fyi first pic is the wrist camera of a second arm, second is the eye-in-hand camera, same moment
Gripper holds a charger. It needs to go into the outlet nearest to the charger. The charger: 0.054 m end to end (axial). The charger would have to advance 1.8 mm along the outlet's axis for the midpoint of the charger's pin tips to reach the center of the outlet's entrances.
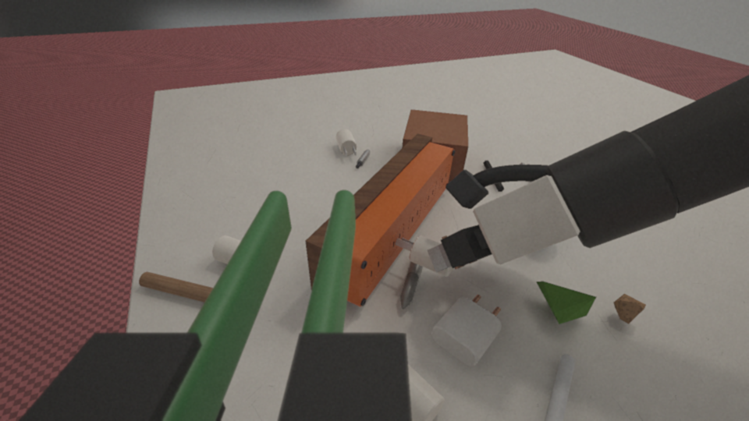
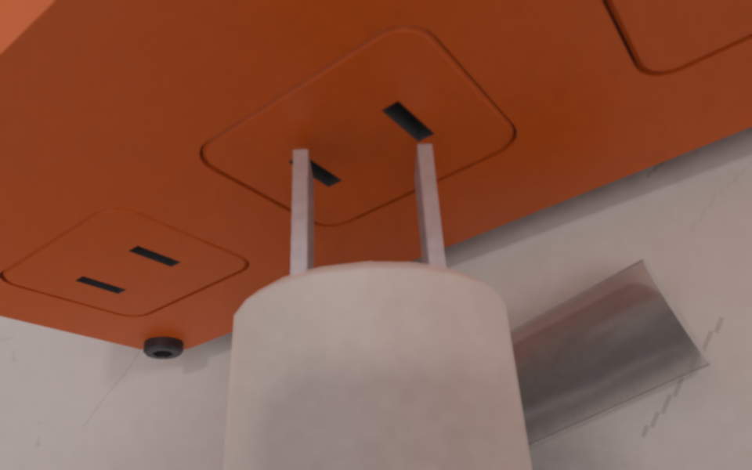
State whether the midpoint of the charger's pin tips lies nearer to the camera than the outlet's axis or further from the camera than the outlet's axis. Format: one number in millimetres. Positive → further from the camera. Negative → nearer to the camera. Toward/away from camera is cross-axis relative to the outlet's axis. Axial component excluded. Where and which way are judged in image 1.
0.2
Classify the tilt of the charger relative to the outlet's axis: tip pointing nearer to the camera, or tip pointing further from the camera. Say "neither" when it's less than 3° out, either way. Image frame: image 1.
neither
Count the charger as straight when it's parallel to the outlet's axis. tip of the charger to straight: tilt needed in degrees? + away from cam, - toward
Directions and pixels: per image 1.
-2°
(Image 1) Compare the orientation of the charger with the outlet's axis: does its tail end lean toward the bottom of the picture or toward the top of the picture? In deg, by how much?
1° down
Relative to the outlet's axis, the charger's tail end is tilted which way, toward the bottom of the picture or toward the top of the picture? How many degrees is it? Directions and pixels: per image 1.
1° down
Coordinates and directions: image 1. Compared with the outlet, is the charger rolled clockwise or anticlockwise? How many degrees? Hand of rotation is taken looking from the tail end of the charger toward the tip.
36° clockwise
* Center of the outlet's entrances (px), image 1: (396,240)
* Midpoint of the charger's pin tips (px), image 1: (398,241)
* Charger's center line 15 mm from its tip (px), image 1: (412,247)
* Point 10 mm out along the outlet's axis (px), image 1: (406,244)
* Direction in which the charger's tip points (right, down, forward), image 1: [-0.85, -0.34, 0.40]
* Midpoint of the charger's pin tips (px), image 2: (363,161)
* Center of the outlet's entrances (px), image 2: (360,148)
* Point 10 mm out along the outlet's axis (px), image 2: (367,227)
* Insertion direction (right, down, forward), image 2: [-0.09, -0.87, 0.49]
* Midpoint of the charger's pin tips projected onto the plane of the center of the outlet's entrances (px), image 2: (362,148)
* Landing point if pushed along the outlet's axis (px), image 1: (396,240)
